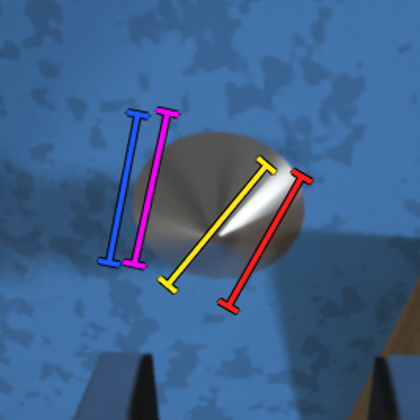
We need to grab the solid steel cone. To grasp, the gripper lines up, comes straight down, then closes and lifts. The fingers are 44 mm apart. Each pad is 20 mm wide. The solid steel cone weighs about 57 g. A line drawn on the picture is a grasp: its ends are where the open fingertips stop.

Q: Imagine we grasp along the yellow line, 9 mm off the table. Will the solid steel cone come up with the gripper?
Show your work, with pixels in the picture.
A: Open fingertips: (167, 284) and (266, 165)
Way in: clear.
The fingers overlap it by 4 mm from their tips.
They meet a corner or a slope.
That's too steep for friction to hold.
Answer: No
